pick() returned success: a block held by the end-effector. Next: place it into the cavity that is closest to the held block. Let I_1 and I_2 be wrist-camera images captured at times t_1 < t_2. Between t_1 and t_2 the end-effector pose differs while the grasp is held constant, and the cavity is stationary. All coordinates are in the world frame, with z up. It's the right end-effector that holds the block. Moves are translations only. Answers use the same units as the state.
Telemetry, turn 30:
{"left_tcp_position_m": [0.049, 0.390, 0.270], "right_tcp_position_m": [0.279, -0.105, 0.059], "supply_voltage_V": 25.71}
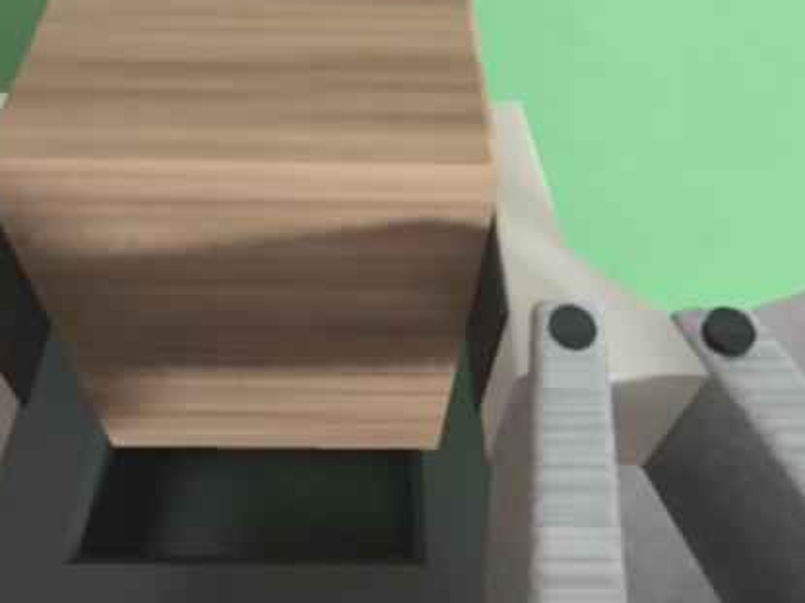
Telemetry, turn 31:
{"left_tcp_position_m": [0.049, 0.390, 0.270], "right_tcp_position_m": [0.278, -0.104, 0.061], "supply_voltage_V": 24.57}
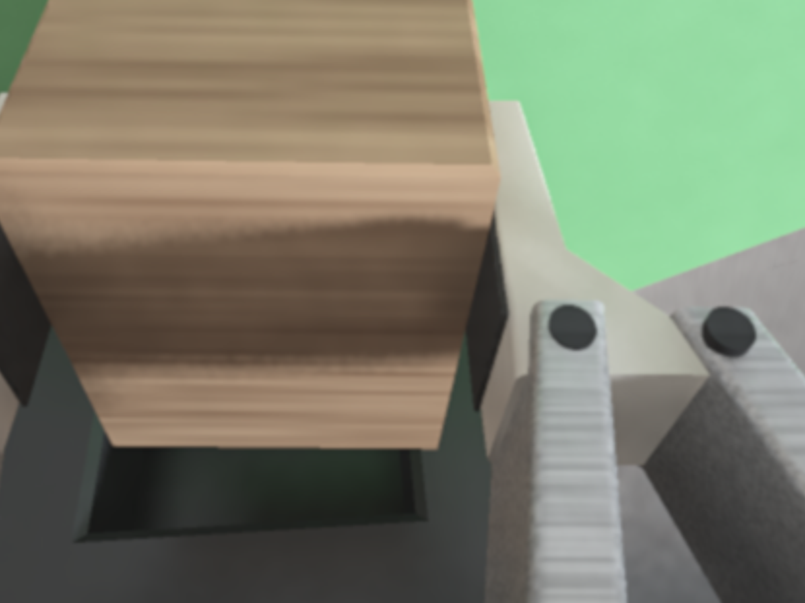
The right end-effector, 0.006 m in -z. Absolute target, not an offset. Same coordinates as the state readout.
[0.278, -0.104, 0.055]

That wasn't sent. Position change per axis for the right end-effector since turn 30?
[-0.001, 0.001, 0.002]
